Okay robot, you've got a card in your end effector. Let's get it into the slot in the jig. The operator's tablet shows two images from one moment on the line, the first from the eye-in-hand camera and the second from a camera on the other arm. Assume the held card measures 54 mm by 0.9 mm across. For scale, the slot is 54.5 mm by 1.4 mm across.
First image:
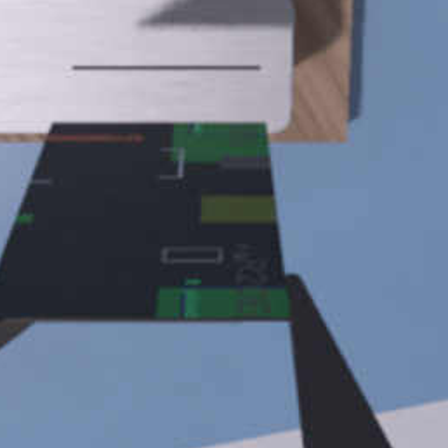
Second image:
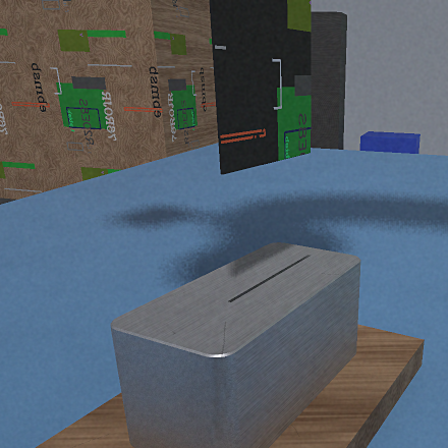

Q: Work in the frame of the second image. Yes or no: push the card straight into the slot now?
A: Yes. It's lined up and straight, so slide it straight in.

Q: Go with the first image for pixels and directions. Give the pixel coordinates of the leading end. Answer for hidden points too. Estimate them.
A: [159, 123]

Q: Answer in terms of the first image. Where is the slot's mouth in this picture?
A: [166, 67]

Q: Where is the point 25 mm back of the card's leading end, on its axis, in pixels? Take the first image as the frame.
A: [153, 166]

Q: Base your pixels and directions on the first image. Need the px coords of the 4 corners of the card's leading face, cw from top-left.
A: [57, 121], [260, 121], [260, 124], [57, 125]

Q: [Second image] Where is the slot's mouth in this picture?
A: [274, 275]

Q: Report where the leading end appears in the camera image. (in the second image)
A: [271, 162]

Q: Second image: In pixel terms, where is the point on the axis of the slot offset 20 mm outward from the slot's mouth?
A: [272, 222]

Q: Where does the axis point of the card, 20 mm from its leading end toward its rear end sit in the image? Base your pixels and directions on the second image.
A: [269, 98]

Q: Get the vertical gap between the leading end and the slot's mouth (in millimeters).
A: 40.6

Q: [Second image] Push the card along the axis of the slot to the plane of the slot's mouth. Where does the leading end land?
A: [274, 275]

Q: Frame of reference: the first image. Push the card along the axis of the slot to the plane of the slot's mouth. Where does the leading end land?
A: [166, 67]
